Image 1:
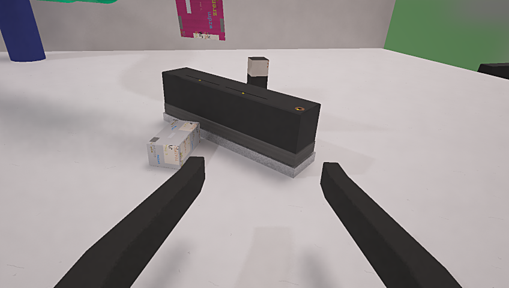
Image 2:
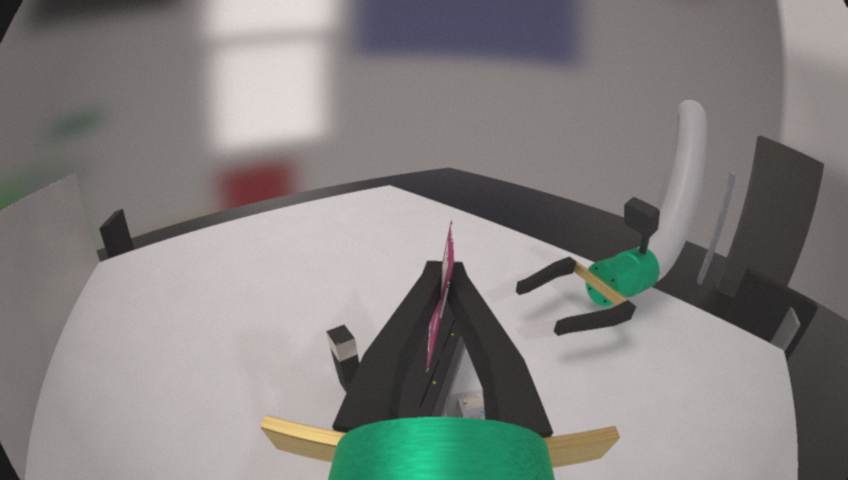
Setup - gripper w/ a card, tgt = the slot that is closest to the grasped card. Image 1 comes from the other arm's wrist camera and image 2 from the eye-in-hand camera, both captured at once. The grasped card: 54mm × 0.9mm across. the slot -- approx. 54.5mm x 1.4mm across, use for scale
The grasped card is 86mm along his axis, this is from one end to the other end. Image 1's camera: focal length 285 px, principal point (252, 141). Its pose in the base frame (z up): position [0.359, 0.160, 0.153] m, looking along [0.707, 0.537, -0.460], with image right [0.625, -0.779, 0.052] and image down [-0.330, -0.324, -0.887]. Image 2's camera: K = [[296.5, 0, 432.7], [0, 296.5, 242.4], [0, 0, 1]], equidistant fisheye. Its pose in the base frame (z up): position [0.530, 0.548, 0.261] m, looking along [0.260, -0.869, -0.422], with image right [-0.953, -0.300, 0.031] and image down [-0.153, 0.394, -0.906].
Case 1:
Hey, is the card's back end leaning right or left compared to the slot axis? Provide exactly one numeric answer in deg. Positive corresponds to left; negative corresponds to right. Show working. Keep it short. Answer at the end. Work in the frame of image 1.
Leading end at (202, 38)
30 mm back along its center line: (199, 7)
If it were straight, that would be at (201, 7)
The difference has a component of 2.9 px left
At about 1.01 px/mm, that's 2.9 / 1.01 = 2.9 mm
Its back end leans asin(2.9 / 30) = 6° that way, so its leading end points right
Final answer: +6

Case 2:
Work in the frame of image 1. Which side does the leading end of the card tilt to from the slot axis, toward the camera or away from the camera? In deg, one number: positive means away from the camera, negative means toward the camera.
+6

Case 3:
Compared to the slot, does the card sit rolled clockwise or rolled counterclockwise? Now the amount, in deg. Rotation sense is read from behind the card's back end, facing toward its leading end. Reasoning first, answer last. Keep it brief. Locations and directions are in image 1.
Across its leading end, its midline runs from (182, 36) to (224, 40)
Matched to the slot, that would run from (186, 35) to (220, 42)
So it's rolled about 15° counterclockwise
Final answer: counterclockwise, 15°

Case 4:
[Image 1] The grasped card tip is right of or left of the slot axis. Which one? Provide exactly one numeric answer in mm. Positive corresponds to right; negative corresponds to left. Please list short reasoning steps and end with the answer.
Leading end at (202, 38), slot at (202, 80)
Gap along the axis ≈ 44.1 mm
Pushed straight in, it lands at (203, 79)
Its miss has a component of 1.7 px right
Scale that way ≈ 0.9 px/mm
Offset = 1.7 / 0.9 = 1.9 mm
Final answer: +1.9
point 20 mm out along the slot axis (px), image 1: (201, 61)
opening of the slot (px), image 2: (430, 381)
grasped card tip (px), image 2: (429, 343)
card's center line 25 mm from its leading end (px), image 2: (434, 318)
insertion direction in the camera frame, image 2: [-0.03, 0.91, 0.42]
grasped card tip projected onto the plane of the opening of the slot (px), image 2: (427, 380)
